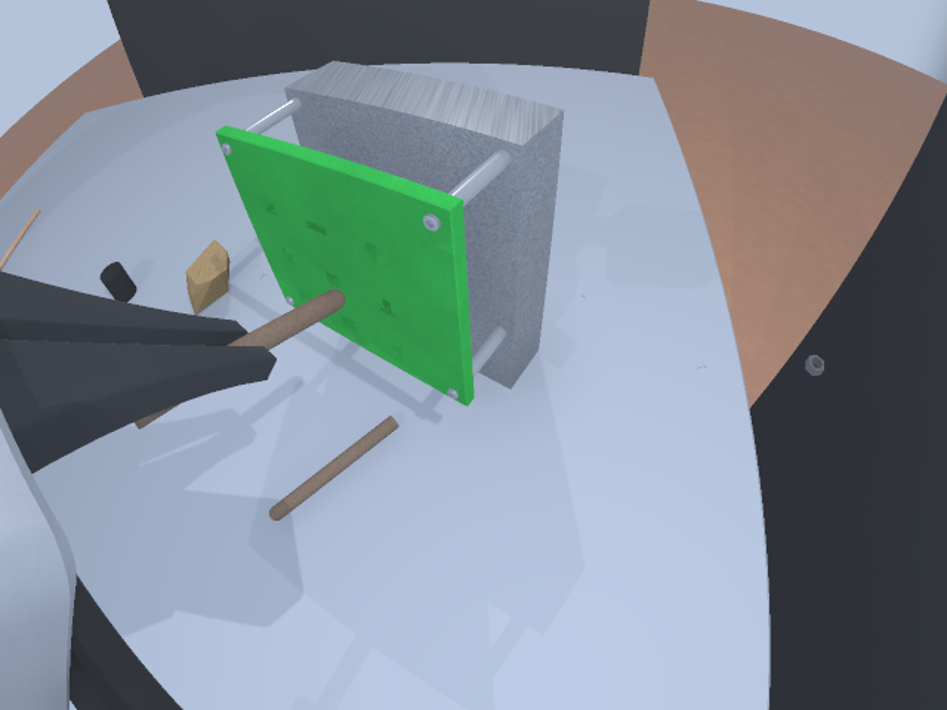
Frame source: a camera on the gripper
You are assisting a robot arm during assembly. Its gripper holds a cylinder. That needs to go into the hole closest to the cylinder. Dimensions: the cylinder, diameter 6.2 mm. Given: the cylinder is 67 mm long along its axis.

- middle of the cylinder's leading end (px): [342, 296]
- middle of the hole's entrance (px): [374, 253]
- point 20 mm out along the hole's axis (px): [327, 298]
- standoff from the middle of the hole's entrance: 14.2 mm
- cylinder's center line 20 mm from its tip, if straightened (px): [294, 344]
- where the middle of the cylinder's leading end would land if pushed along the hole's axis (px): [373, 265]
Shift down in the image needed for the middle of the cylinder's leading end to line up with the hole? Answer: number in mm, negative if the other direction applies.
-2.4
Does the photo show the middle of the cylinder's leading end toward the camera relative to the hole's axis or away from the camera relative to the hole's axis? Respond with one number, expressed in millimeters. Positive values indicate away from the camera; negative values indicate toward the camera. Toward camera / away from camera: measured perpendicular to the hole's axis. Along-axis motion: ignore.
5.1
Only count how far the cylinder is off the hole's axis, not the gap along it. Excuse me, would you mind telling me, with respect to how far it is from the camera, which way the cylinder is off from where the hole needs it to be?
Too far from the camera
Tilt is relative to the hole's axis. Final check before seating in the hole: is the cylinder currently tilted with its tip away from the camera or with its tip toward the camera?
It is tilted with its tip 15° away from the camera.
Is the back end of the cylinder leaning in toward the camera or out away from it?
toward
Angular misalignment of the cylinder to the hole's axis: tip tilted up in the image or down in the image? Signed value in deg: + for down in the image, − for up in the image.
14
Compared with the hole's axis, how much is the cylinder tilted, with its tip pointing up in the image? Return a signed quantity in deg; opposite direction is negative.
-14
